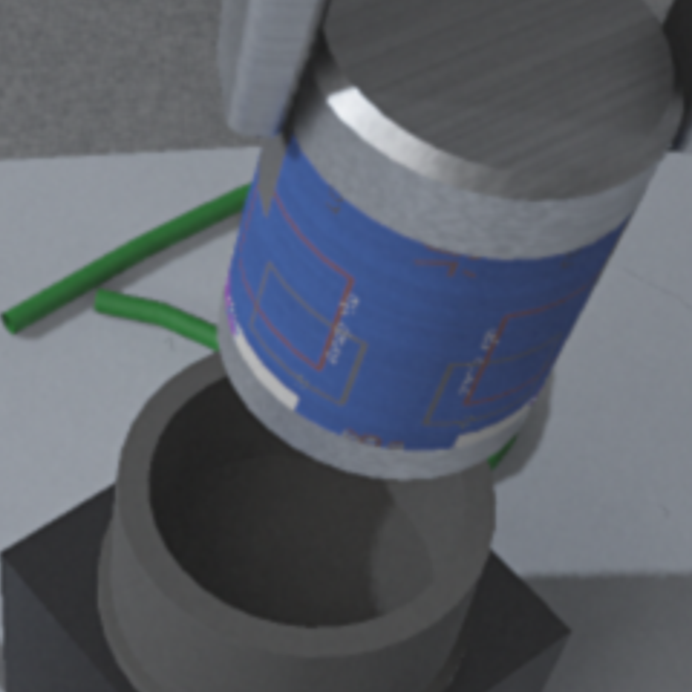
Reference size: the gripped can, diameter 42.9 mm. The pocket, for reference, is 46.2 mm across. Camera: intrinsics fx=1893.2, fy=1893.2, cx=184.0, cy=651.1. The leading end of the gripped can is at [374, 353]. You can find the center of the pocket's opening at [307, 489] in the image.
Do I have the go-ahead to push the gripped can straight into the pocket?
No. Tilt the gripped can's top 5.3 degrees left and 2.1 degrees toward the camera, pivoting on its lower end. Shift the gripped can 5.0 mm left and 2.6 mm toward the camera. Then push it straight in.
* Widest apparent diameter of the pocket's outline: 319 px
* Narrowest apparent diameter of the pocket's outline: 262 px
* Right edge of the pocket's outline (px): [463, 524]
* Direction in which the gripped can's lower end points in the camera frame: [-0.16, 0.49, 0.86]
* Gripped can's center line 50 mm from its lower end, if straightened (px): [444, 66]
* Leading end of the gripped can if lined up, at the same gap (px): [334, 360]
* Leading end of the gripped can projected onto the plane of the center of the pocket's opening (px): [343, 482]
